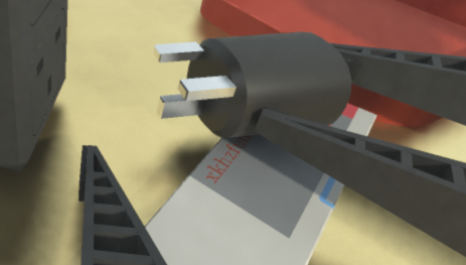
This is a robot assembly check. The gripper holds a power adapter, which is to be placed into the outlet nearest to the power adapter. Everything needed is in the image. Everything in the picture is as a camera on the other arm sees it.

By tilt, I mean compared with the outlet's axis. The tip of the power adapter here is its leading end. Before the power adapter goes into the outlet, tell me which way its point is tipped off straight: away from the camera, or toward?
Toward

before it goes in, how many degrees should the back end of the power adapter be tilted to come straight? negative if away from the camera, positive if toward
+22°

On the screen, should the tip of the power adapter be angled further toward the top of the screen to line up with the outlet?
Yes

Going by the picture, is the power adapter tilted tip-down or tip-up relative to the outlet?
tip-down

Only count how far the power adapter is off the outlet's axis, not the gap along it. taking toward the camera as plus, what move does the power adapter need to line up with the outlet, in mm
+4.4 mm

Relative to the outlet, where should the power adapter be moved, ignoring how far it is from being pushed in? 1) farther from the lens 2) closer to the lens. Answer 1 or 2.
2
